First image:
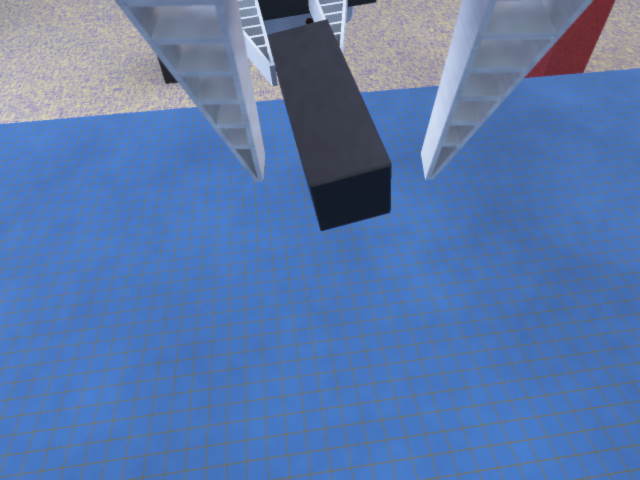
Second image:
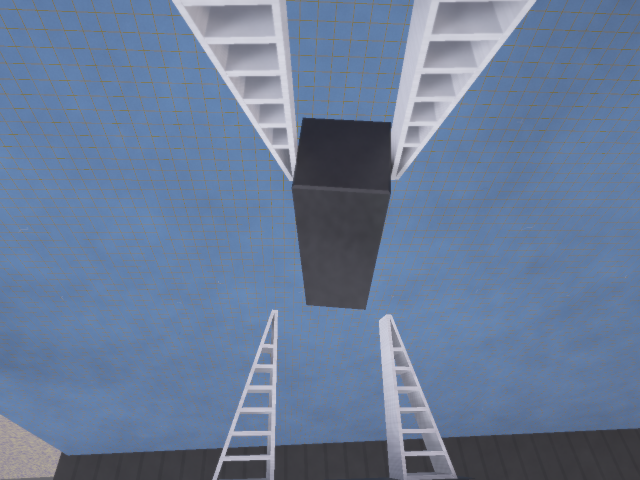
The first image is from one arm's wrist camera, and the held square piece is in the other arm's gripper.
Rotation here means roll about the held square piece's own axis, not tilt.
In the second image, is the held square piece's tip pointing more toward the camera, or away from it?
away
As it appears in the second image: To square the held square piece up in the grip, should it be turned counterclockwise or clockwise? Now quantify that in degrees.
5 degrees counterclockwise
